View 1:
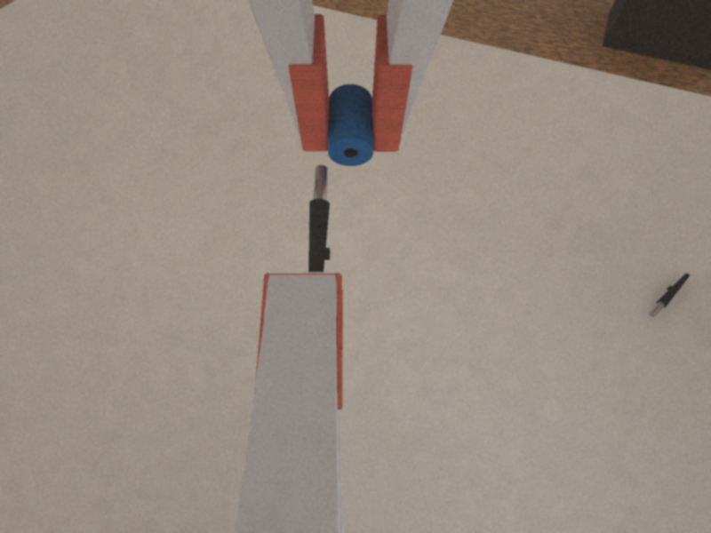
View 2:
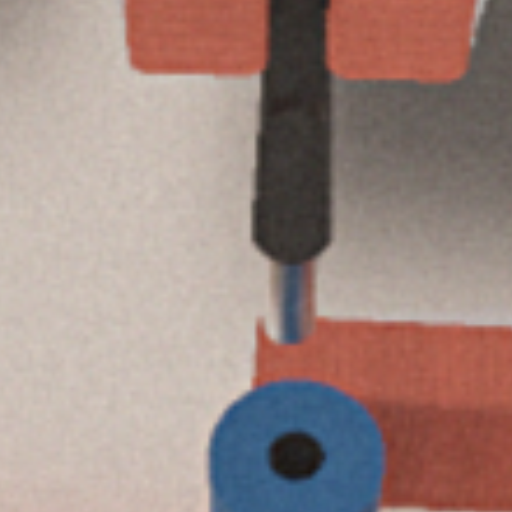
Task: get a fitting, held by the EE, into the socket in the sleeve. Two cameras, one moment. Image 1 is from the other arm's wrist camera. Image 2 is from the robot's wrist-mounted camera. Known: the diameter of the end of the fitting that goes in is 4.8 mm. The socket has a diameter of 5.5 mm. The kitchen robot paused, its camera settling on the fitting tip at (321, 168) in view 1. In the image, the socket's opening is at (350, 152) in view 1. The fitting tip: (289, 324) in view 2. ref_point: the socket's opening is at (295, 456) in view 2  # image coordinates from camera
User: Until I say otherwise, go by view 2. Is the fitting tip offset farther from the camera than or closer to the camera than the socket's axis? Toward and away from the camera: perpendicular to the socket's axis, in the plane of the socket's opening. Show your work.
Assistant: View 2: tip at (289, 324), socket at (295, 456)
View 1: tip at (321, 168), socket at (350, 152)
Let g be the gap along the axis, d the offset away from view 2's camera, and s the offset to the right in view 2
s ≈ -1.0 mm
In view 2 it looks 12.2 mm out along the axis: 0.49 g + 0.87 d = 12.2
In view 1 it looks 5.5 mm out along the axis: 0.81 g - 0.59 s = 5.5
Solving: g = 6.1 mm, d = 10.6 mm
Final answer: farther

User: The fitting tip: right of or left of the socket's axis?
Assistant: left

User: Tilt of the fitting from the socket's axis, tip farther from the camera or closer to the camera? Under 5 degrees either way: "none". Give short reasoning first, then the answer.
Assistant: If it were straight, the fitting would be seen about 33° from end-on
It's seen about 34° from end-on
Its back end leans 34 - 33 = 1° farther from the camera, so its tip points closer to the camera
Final answer: none
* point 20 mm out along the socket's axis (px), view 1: (350, 201)
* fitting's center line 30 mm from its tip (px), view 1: (317, 244)
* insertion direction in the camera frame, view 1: [0.00, -0.94, 0.35]
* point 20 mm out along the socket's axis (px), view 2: (300, 340)
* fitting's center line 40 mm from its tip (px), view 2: (298, 24)
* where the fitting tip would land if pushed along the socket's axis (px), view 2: (288, 359)
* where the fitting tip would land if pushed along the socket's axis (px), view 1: (321, 154)
